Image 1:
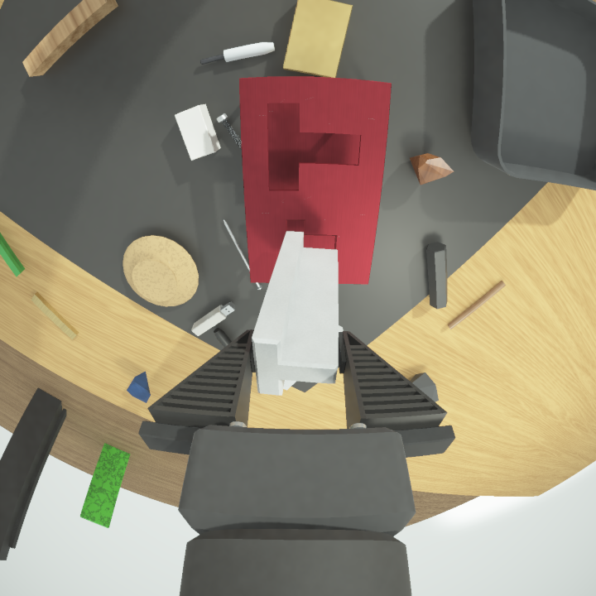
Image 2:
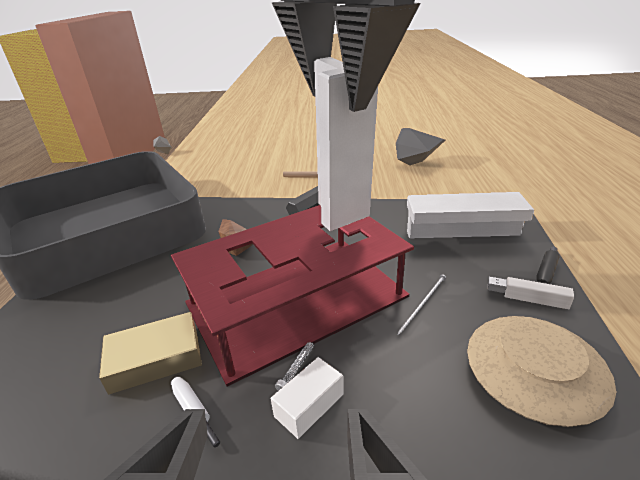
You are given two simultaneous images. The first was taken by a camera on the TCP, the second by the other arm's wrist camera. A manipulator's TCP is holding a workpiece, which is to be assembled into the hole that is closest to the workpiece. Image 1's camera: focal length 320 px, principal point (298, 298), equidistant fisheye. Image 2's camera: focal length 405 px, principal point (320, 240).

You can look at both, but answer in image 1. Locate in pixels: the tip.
(311, 255)
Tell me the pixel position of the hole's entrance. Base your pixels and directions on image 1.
(311, 243)
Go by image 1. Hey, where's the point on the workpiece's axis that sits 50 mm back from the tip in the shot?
(305, 300)
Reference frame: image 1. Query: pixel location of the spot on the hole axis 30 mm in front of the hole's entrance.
(312, 265)
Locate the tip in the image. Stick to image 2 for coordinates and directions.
(337, 213)
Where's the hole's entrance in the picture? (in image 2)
(337, 233)
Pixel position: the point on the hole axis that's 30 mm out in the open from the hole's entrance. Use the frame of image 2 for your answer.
(336, 196)
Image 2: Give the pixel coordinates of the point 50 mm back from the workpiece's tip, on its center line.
(337, 147)
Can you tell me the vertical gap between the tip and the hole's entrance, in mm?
16.5 mm
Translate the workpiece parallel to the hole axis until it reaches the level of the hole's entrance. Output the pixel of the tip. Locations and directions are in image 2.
(337, 233)
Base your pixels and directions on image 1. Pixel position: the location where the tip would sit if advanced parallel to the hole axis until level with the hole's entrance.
(311, 243)
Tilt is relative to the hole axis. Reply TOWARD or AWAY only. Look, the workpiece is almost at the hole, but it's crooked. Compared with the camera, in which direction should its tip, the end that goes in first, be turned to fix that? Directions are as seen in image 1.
TOWARD
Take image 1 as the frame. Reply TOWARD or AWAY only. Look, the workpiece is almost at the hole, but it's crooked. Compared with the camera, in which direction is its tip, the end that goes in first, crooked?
AWAY
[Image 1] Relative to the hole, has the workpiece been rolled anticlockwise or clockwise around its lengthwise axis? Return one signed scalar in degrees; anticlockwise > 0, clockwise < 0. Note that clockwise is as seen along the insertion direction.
-0.3
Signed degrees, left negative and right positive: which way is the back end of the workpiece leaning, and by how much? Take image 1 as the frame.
-5.2°
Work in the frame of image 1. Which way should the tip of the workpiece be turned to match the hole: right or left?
Left
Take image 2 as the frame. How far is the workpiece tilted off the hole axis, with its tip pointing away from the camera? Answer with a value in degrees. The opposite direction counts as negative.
5.3
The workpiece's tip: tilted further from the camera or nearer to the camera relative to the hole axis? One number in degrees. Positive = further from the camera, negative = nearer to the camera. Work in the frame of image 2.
5.3
